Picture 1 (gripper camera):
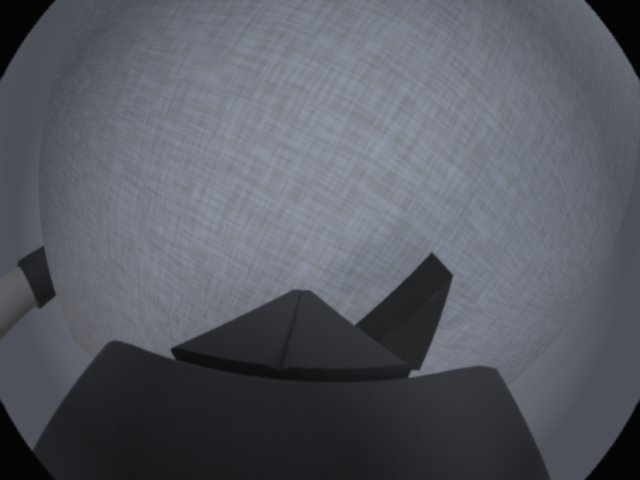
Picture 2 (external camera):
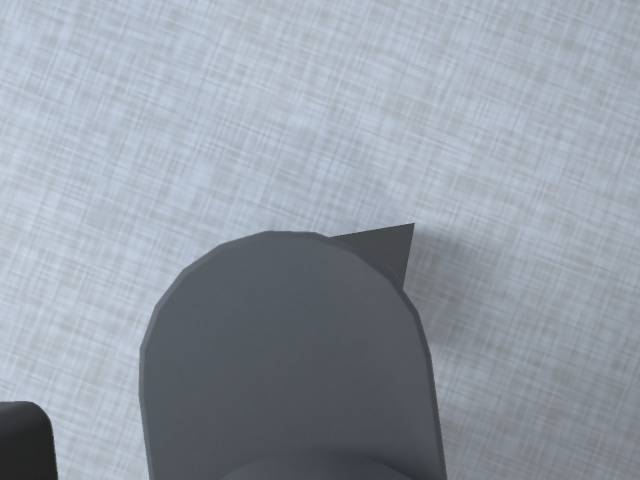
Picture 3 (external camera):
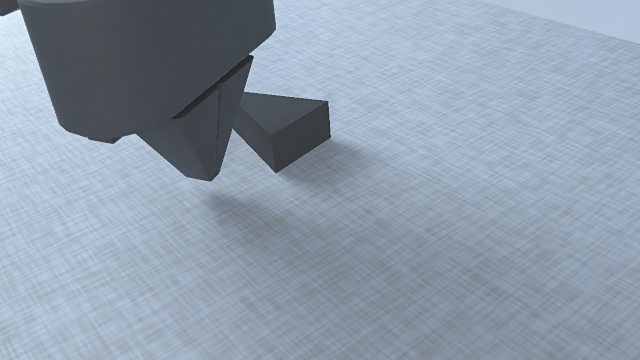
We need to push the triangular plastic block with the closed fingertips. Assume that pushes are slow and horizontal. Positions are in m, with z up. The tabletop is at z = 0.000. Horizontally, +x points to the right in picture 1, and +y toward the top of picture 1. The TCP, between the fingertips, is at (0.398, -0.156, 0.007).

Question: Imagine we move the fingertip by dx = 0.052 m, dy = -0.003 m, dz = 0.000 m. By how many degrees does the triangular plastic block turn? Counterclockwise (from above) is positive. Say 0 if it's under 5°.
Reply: -27

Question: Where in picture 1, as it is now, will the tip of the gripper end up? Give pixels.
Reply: (413, 305)

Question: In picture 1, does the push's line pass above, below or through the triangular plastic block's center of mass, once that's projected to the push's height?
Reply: Above it
